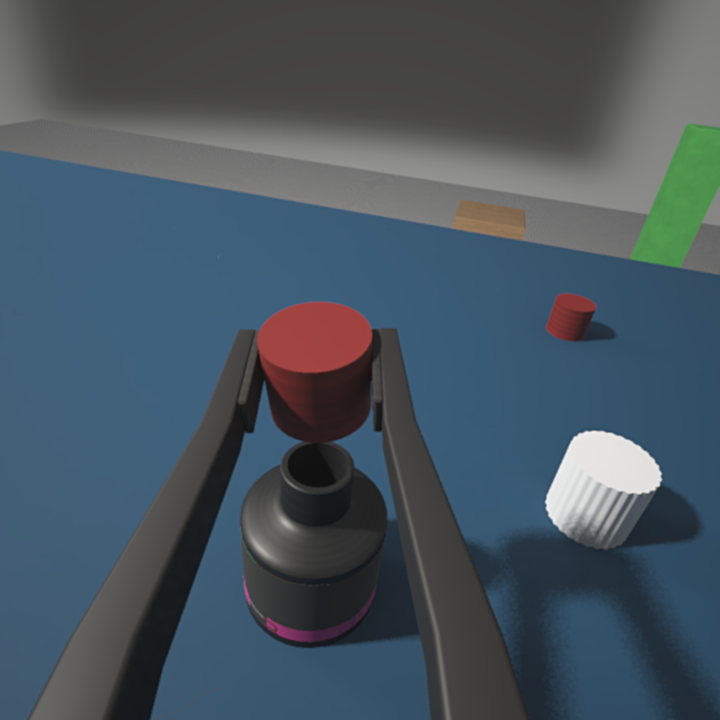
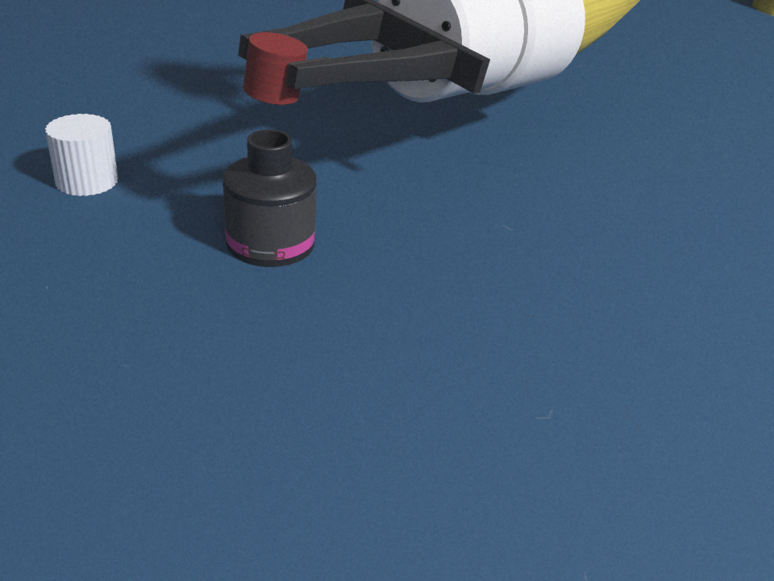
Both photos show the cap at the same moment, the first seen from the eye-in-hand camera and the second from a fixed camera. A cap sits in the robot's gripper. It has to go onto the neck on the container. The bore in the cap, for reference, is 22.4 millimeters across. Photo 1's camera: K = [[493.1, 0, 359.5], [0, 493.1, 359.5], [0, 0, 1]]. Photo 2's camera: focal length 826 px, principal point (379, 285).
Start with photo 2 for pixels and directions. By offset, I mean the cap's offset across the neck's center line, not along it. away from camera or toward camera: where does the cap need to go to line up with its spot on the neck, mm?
toward camera, 1 mm

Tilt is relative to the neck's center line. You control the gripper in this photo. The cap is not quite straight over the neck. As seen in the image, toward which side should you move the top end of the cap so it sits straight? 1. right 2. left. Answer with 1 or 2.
2

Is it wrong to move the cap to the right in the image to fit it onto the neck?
Yes

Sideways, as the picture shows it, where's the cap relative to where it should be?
Too far right

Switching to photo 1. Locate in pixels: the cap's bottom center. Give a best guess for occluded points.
(321, 404)

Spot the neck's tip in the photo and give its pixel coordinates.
(317, 464)

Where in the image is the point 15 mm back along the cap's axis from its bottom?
(317, 359)

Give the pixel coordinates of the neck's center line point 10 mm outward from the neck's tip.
(319, 437)

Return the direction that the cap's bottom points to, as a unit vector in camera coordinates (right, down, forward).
[0.01, 0.75, 0.66]

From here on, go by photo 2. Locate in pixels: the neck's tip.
(269, 138)

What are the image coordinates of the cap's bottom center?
(271, 92)

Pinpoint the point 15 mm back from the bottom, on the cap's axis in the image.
(276, 60)

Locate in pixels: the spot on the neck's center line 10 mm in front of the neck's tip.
(269, 118)

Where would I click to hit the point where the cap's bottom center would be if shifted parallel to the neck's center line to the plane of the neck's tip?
(271, 138)

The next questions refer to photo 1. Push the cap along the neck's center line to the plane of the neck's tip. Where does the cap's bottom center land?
(317, 467)

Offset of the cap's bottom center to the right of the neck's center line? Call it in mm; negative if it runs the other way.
0
